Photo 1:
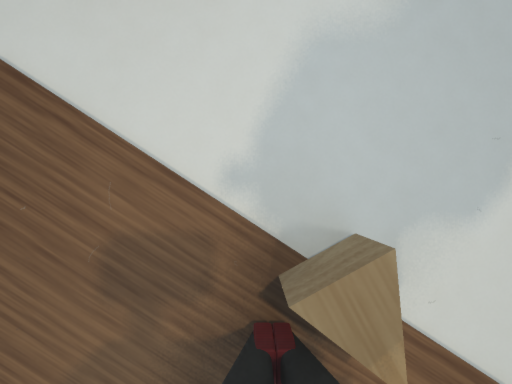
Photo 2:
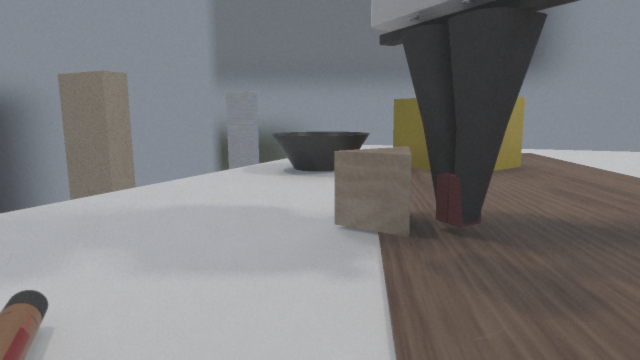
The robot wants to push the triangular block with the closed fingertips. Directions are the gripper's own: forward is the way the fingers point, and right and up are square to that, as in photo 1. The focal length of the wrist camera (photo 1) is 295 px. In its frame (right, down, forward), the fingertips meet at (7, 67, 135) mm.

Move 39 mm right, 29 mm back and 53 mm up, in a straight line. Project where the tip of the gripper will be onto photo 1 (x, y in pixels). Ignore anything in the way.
(386, 231)

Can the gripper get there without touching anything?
No.
